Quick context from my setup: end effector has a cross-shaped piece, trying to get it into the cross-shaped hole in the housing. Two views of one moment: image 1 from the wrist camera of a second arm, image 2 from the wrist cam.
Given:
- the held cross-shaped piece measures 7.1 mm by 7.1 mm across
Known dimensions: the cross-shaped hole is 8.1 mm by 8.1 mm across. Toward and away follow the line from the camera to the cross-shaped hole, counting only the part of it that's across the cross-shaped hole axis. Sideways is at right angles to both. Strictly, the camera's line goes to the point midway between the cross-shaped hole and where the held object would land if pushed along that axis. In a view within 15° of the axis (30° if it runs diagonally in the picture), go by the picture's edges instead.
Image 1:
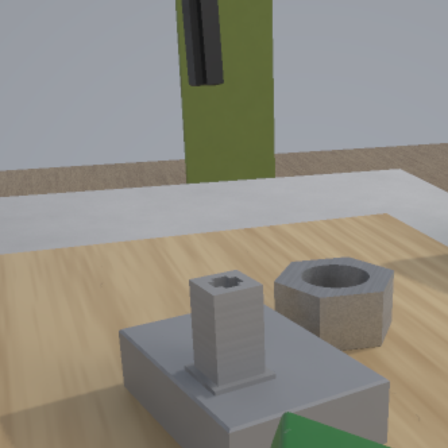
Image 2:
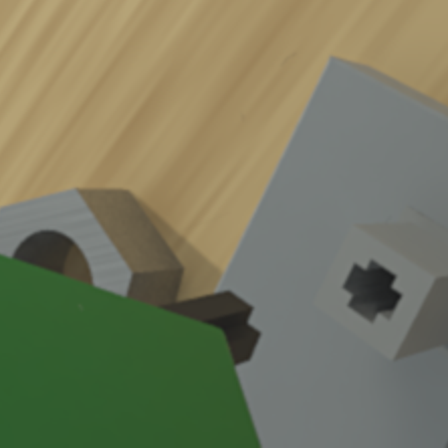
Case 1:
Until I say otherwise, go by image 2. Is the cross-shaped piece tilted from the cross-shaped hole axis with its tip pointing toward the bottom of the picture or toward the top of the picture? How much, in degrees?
3 deg up

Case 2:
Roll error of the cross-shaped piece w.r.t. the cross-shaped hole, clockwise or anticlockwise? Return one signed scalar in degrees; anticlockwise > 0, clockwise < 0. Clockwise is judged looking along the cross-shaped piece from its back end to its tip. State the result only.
+2

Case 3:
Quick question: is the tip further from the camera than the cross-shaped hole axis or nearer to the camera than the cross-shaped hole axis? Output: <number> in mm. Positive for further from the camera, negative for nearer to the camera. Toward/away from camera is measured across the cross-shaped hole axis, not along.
-3.2

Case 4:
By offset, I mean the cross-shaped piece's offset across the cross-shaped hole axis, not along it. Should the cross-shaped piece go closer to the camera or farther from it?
Farther
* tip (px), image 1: [206, 85]
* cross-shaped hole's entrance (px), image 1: [225, 282]
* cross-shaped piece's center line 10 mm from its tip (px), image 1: [202, 37]
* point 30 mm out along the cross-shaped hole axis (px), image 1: [220, 162]
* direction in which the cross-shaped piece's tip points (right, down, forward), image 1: [0.04, 0.94, 0.34]
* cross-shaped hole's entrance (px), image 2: [371, 291]
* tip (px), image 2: [231, 326]
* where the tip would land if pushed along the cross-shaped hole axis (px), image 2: [395, 296]
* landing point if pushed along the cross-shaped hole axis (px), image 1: [216, 285]
